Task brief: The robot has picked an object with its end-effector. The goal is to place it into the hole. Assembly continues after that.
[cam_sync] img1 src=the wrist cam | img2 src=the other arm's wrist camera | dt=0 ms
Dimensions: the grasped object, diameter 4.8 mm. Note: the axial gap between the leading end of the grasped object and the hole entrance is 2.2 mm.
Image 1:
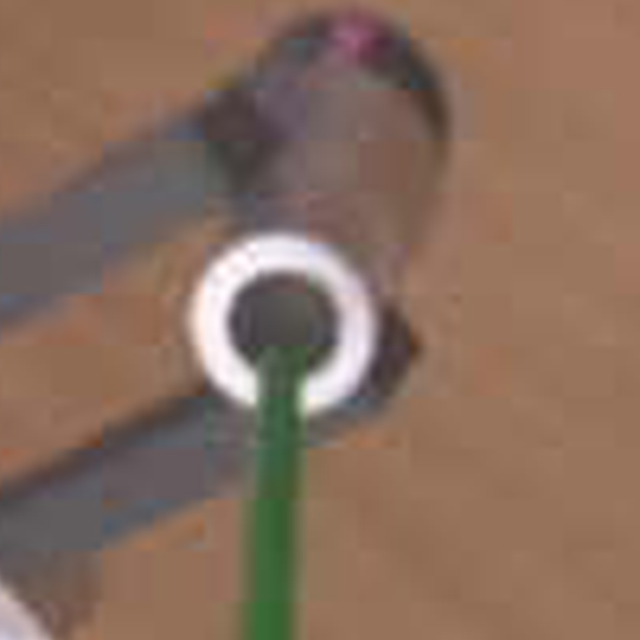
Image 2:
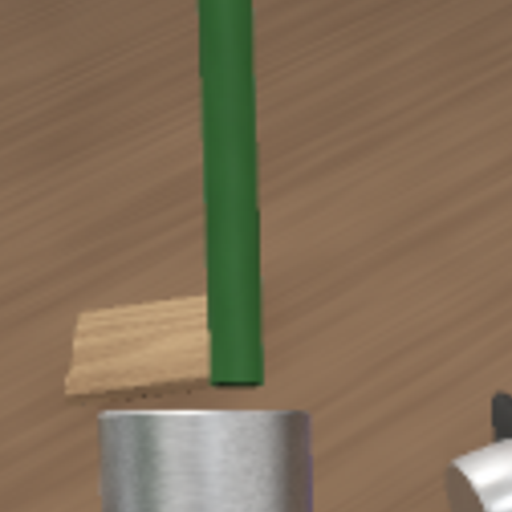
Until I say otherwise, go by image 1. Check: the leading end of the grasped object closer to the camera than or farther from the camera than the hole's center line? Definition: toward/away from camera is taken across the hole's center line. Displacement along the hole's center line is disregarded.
Farther

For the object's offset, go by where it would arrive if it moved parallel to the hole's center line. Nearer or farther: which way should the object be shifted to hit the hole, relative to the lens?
Nearer

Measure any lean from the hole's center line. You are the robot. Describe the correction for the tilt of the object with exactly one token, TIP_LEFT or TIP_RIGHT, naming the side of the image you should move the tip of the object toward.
TIP_RIGHT

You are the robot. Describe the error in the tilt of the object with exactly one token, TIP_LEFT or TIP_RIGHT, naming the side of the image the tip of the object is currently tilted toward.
TIP_LEFT

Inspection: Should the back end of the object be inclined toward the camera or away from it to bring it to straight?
The back end should be inclined 5° away from the camera.

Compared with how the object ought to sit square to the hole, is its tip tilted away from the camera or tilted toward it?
Away from the camera
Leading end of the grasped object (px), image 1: [280, 372]
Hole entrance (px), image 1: [284, 327]
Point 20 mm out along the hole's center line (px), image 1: [265, 392]
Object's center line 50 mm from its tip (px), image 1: [270, 521]
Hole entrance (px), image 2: [205, 410]
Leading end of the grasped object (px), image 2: [237, 385]
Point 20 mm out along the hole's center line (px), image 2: [198, 184]
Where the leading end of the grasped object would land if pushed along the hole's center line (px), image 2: [237, 410]
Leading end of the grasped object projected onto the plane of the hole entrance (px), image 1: [282, 365]

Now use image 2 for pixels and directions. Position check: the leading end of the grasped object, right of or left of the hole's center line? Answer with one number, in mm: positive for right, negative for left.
+3.0

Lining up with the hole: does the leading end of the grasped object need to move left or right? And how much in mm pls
Left, 3.0 mm
